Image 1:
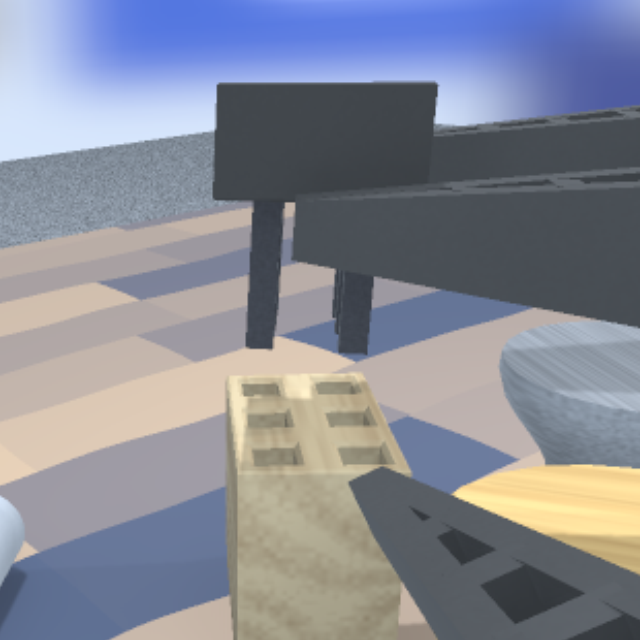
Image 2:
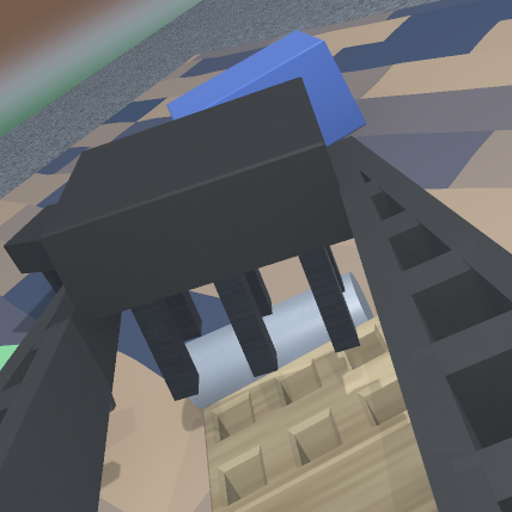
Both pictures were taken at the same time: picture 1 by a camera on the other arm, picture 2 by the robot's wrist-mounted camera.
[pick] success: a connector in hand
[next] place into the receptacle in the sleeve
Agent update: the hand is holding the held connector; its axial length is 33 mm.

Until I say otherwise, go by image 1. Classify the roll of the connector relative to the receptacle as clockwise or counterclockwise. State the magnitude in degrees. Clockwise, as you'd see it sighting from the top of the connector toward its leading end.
Clockwise, 7.2 deg
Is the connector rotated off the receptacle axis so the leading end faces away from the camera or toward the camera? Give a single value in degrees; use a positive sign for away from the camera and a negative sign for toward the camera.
-7.7
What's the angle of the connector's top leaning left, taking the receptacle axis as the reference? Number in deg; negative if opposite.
-2.0
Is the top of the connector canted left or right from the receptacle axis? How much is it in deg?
Right, 2.0 deg
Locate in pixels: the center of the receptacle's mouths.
[307, 416]
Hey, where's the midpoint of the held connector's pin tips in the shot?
[305, 330]
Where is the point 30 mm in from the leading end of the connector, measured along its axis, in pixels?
[320, 113]
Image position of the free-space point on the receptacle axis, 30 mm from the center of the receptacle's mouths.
[314, 219]
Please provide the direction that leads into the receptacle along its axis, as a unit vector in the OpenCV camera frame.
[0.05, 0.92, 0.39]
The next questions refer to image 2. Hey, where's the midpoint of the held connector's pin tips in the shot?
[263, 335]
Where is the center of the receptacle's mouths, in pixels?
[305, 407]
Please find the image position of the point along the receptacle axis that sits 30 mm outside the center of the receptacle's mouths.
[213, 253]
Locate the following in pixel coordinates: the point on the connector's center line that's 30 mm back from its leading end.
[192, 166]
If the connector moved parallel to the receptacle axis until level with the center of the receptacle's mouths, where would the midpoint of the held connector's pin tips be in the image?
[303, 404]
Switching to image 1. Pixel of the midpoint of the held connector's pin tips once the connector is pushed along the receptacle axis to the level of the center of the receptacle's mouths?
[302, 416]
